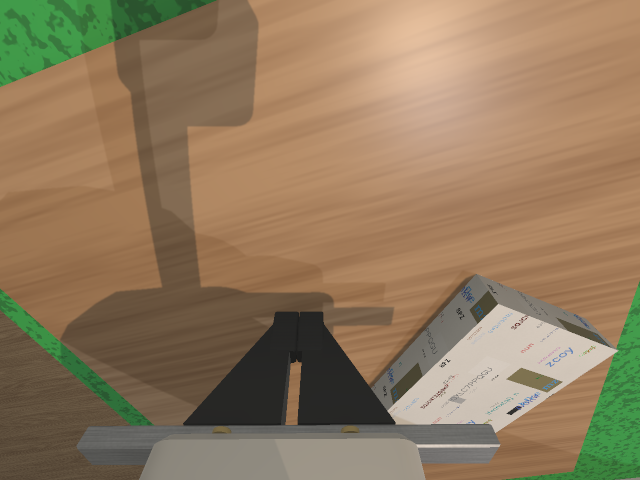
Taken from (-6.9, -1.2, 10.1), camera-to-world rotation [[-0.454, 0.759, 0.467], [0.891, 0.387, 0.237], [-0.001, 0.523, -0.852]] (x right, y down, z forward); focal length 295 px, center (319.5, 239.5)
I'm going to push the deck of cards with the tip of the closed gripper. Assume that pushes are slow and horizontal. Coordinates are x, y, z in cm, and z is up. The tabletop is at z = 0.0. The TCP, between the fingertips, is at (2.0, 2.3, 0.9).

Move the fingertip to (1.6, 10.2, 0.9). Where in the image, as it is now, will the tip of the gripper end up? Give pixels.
(449, 364)

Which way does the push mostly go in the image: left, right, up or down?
right

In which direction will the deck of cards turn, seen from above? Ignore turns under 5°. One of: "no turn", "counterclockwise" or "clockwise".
no turn

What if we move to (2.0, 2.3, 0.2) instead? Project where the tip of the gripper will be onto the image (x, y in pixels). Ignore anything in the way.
(300, 305)

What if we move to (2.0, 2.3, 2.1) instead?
(297, 339)

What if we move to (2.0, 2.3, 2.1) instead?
(297, 339)
